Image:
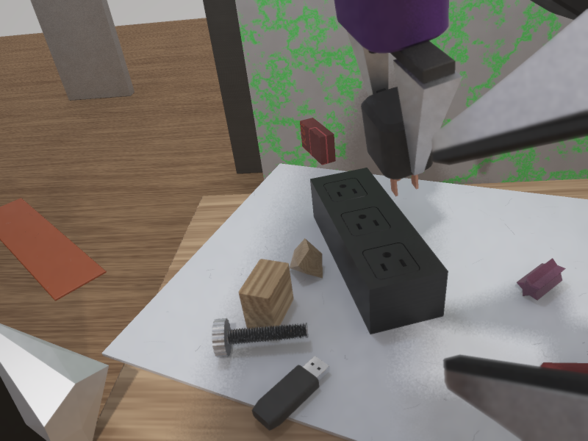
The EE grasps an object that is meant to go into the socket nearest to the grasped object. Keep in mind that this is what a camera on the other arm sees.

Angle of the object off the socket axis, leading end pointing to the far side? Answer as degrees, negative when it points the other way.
10
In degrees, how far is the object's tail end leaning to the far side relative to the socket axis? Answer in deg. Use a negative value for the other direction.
-10
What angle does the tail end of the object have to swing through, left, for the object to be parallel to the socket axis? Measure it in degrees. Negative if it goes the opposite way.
-5
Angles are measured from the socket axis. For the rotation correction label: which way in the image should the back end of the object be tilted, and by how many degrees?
Right, 5°
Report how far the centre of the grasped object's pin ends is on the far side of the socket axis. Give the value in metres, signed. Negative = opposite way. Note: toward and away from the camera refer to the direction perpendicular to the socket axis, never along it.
0.0063
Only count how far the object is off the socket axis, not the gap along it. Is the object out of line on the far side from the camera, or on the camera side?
On the far side from the camera, 6.3 mm.
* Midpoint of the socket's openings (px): (390, 260)
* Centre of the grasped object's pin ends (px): (401, 184)
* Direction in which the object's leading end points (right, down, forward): [0.21, 0.70, 0.68]
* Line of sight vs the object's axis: 49°
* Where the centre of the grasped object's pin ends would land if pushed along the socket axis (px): (399, 254)
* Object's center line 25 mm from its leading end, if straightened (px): (402, 146)
